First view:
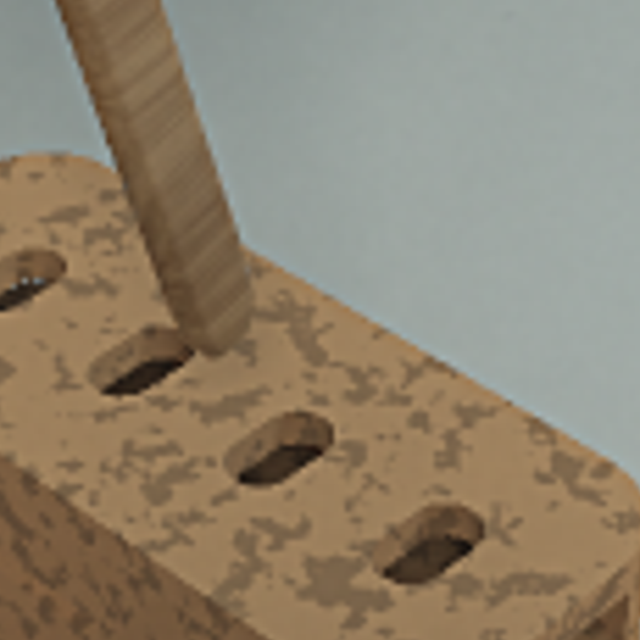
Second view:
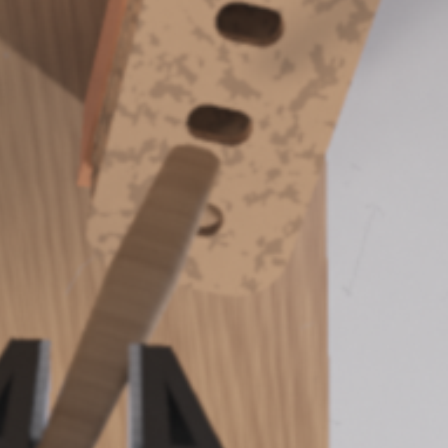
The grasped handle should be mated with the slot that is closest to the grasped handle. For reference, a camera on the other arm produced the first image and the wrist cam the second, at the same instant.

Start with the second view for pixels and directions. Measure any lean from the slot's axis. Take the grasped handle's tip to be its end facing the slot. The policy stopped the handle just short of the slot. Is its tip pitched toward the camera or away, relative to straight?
Its tip is pitched away from the camera.
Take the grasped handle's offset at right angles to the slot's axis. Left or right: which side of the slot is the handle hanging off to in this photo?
left
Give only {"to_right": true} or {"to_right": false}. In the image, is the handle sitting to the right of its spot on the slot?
{"to_right": false}
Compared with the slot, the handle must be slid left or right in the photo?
Right
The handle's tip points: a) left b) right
b
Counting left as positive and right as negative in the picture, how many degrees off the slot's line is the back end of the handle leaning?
11°
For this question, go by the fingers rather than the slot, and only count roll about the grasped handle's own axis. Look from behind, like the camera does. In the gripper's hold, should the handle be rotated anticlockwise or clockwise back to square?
It should be rotated anticlockwise by 10 degrees.
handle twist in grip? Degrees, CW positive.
+10°
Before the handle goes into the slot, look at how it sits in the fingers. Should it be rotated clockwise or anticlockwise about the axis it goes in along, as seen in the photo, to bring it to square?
It should be rotated anticlockwise.
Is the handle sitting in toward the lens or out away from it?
in
